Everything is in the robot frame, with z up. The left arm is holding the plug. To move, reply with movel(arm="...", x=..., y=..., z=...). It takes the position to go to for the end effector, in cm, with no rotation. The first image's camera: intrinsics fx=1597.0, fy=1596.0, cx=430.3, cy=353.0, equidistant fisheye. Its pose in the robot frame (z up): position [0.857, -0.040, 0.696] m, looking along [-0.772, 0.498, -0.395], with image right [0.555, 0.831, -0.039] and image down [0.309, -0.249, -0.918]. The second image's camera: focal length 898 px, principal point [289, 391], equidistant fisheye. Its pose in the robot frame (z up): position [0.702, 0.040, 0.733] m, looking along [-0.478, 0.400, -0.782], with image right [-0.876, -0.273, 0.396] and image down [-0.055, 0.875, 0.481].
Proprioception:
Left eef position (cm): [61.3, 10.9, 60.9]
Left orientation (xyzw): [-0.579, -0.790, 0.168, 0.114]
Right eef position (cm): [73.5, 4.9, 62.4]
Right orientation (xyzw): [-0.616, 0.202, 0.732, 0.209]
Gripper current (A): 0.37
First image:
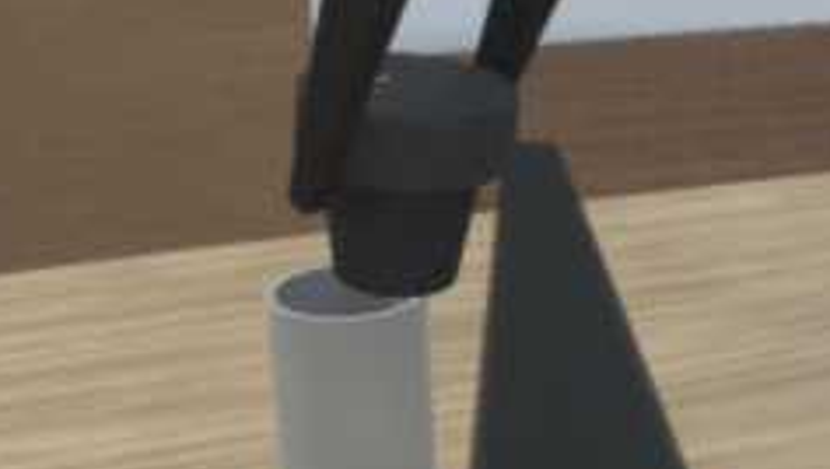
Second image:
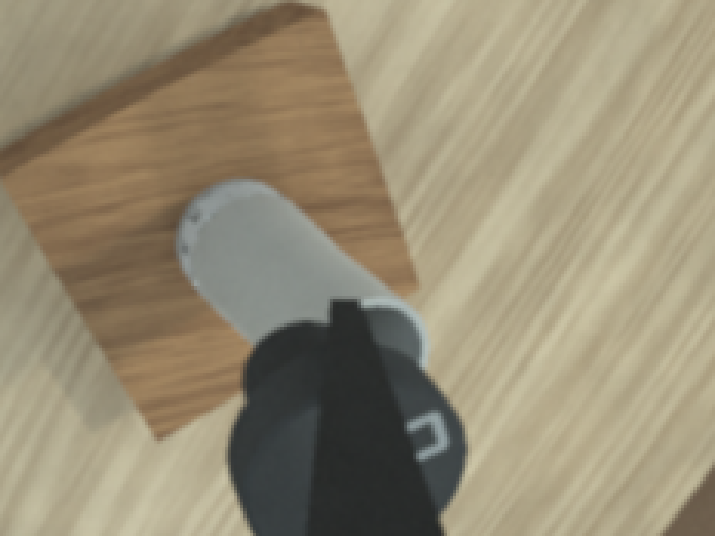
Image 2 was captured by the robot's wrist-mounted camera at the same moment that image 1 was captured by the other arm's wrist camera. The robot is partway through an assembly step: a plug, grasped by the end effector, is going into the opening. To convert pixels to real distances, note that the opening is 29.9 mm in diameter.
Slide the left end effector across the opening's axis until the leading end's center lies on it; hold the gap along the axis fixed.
movel(arm="left", x=59.0, y=11.1, z=60.9)
